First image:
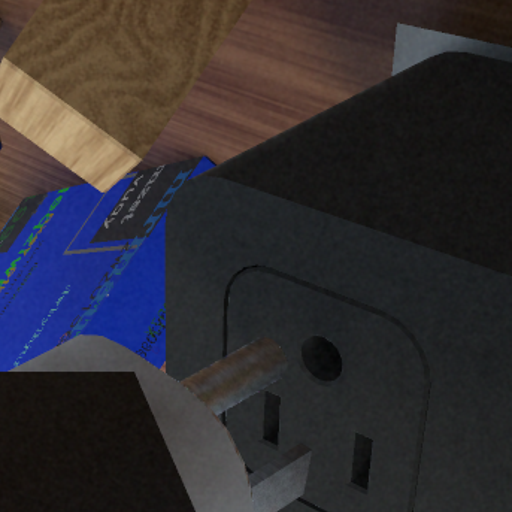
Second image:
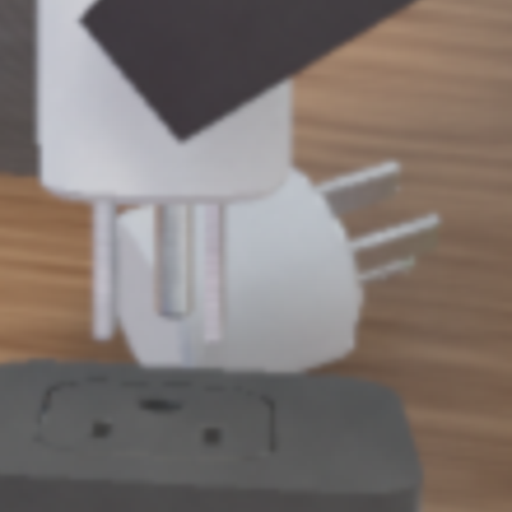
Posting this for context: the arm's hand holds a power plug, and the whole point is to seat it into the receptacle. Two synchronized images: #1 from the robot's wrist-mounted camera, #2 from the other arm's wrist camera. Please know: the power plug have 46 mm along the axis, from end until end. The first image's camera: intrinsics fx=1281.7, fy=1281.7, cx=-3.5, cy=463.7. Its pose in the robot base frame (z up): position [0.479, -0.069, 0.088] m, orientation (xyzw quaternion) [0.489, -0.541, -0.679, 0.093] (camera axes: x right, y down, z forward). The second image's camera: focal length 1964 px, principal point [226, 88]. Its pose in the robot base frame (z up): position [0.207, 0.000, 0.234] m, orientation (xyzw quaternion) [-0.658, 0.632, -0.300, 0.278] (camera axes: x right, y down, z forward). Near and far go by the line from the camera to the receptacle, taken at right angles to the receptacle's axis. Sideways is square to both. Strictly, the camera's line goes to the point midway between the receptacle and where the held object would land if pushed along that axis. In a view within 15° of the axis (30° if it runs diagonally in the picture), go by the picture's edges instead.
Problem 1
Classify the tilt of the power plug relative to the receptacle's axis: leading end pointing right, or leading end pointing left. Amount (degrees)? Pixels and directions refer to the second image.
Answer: 3 deg right
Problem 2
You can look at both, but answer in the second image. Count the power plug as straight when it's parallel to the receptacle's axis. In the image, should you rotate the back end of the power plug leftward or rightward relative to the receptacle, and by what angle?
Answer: Rightward, 3°
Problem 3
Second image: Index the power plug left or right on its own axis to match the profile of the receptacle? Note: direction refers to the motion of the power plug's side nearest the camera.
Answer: right
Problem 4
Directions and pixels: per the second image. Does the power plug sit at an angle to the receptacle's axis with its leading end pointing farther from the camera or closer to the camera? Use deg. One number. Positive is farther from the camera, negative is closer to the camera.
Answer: 0
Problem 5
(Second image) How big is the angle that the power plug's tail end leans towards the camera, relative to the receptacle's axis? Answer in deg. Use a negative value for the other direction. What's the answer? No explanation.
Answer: 0
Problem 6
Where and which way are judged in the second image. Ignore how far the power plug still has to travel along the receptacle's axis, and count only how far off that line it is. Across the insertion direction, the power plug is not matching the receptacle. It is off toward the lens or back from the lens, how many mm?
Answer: Back from the lens, 6 mm.
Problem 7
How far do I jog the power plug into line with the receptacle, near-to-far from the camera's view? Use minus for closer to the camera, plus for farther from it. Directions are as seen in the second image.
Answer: -6 mm
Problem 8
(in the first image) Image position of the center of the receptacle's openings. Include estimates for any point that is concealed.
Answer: [316, 404]
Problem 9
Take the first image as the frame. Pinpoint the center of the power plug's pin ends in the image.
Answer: [265, 400]
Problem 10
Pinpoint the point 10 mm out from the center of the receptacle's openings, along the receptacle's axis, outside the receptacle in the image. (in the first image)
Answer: [259, 443]
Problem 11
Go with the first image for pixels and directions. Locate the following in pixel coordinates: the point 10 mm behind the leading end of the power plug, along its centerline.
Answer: [199, 439]
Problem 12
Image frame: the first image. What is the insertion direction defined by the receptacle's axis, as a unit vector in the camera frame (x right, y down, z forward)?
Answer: [0.75, -0.45, 0.49]
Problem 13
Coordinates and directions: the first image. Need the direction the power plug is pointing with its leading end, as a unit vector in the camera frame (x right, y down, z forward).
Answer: [0.78, -0.43, 0.46]
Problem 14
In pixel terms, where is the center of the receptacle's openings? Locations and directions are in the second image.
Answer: [157, 418]
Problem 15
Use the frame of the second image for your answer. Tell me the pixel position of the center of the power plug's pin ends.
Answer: [167, 326]
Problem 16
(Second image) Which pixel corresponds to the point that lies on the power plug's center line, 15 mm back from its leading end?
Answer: [167, 201]
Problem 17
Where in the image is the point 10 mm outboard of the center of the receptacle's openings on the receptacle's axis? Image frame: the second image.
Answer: [162, 334]
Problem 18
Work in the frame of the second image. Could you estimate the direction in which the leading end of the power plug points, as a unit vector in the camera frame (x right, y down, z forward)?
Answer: [0.00, 0.99, 0.11]
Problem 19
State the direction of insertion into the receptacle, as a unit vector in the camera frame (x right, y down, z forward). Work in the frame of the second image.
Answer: [-0.06, 0.99, 0.12]
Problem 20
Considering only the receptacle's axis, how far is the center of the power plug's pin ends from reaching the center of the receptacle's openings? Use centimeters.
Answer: 1.0 cm
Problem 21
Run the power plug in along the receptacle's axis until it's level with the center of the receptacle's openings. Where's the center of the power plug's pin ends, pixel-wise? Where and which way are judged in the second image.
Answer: [162, 404]
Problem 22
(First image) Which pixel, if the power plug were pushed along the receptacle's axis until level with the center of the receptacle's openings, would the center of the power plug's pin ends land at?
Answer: [321, 363]
